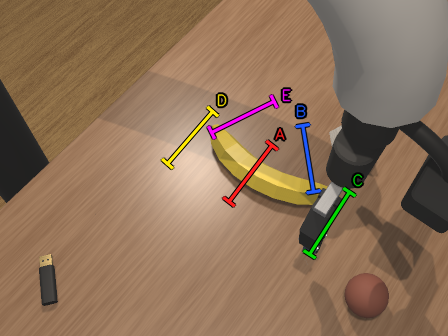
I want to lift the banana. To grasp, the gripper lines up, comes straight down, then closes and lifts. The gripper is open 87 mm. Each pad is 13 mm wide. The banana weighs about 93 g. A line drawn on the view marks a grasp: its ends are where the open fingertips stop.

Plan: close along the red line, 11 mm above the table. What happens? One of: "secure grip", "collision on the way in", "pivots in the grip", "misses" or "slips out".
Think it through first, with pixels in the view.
Open fingertips: (229, 201) and (272, 145)
Way in: clear.
The fingers overlap it by 18 mm from their tips.
Width at the pads: 33 mm
Once gripped, the pads press on it head-on.
Weight: about 93 g
Center of mass: (263, 172), 15 mm horizontally from the middle of where it's gripped
The pads can hold that.
Answer: secure grip
